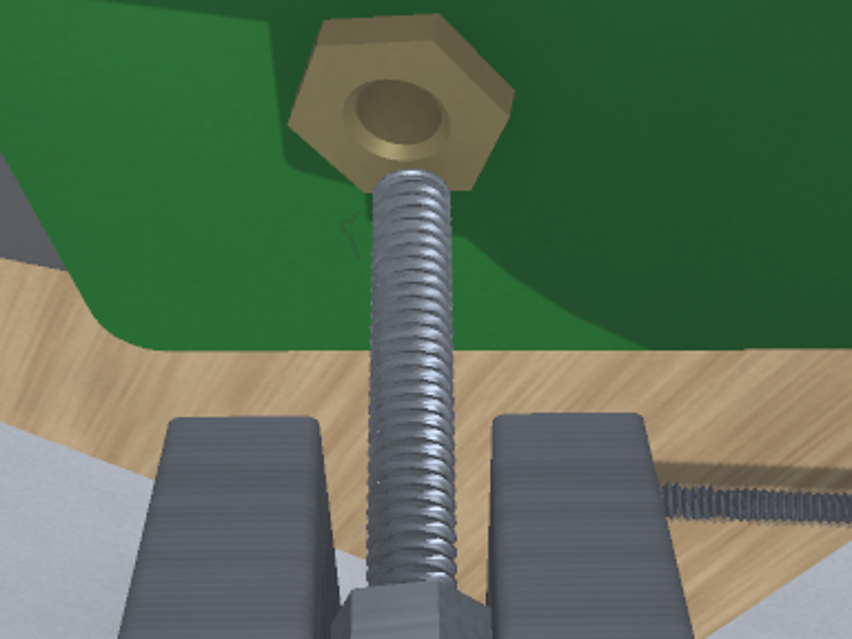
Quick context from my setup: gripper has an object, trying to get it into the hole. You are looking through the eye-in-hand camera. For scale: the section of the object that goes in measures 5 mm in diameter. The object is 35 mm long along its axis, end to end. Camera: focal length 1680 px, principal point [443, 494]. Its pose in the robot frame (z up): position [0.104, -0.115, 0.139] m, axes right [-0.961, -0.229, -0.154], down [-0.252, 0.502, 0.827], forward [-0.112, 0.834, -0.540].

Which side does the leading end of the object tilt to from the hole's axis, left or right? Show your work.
Leading end at [411, 193]
30 mm back along its center line: [411, 618]
If it were straight, that would be at [318, 609]
The difference has a component of 92.8 px right
At about 18.95 px/mm, that's 92.8 / 18.95 = 4.9 mm
Its back end leans asin(4.9 / 30) = 9° that way, so its leading end points left
Answer: Left
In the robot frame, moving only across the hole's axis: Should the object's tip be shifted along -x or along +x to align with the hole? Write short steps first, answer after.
Move right ≈ -1.9 mm, along [-1.00, -0.05, 0.00]
Move to the far side ≈ -4.1 mm, along [-0.05, 1.00, 0.00]
x: -1.9 × -1.0 + -4.1 × -0.05 = 2.1 mm
Answer: +x
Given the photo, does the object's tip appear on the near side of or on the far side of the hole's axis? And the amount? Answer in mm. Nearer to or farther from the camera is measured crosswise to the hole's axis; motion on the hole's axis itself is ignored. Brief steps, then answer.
Leading end at [411, 193], hole at [396, 121]
Gap along the axis ≈ 1.6 mm
Pushed straight in, it lands at [415, 174]
Its miss has a component of 47.1 px to the far side
Scale that way ≈ 11.42 px/mm
Offset = 47.1 / 11.42 = 4.1 mm
Answer: 4.1 mm to the far side
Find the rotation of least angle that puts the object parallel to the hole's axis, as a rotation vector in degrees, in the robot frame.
[-1, 9, 0]
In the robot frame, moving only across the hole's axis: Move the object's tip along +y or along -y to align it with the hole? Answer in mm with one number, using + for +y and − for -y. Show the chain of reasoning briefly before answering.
Move right ≈ -1.9 mm, along [-1.00, -0.05, 0.00]
Move to the far side ≈ -4.1 mm, along [-0.05, 1.00, 0.00]
y: -1.9 × -0.05 + -4.1 × 1.0 = -4.0 mm
Answer: -4.0
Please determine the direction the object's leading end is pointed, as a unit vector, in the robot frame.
[0.16, 0.02, -0.99]
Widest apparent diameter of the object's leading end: 77 px
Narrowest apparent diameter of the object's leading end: 53 px
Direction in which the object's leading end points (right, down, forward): [-0.01, -0.84, 0.54]
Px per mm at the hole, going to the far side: 11.8
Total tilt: 9°
